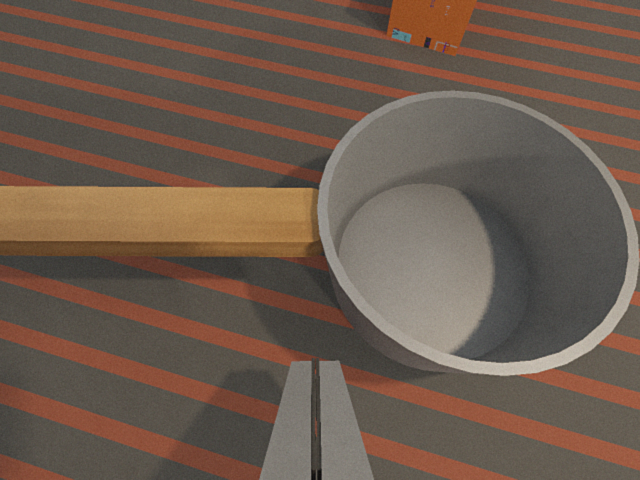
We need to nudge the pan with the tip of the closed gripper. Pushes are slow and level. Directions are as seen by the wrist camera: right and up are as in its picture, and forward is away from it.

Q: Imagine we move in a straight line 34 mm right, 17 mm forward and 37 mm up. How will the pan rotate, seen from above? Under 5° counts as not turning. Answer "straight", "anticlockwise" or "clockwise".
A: straight

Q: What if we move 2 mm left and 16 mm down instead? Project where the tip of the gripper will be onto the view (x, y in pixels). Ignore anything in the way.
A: (309, 423)

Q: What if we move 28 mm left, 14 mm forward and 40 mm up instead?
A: (240, 256)

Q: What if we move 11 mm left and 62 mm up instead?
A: (283, 191)

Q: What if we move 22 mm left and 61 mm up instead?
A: (249, 195)

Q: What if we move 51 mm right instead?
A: (465, 375)

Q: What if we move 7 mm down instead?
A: (316, 396)

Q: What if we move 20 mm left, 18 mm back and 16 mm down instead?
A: (246, 450)
